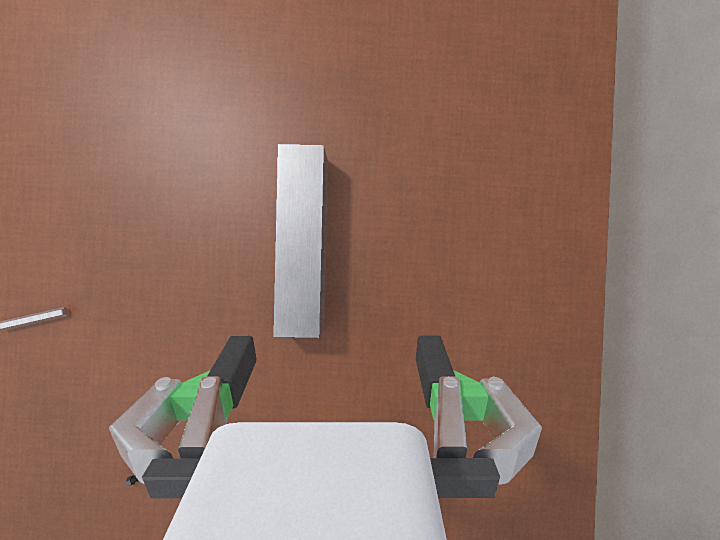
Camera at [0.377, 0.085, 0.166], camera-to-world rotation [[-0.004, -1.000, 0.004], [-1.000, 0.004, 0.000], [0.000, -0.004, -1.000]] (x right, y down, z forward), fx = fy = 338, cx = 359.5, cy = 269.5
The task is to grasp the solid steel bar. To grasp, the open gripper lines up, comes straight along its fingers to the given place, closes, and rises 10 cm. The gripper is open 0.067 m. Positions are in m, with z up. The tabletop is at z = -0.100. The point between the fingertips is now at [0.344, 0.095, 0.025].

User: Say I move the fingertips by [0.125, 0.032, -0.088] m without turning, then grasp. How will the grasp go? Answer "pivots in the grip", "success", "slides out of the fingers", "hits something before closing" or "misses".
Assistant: misses

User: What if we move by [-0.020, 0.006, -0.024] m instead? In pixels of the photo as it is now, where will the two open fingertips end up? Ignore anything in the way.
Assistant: [258, 379] and [396, 378]

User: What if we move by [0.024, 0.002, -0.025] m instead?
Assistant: [266, 287] and [402, 286]

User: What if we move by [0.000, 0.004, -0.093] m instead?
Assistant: [290, 317] and [387, 317]

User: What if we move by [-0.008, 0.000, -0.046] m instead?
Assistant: [281, 343] and [402, 343]

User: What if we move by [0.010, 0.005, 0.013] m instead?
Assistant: [231, 329] and [408, 329]

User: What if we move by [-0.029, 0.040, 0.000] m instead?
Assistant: [158, 418] and [319, 417]

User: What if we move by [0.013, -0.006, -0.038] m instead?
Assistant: [288, 308] and [414, 307]

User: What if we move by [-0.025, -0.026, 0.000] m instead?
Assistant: [318, 407] and [479, 407]
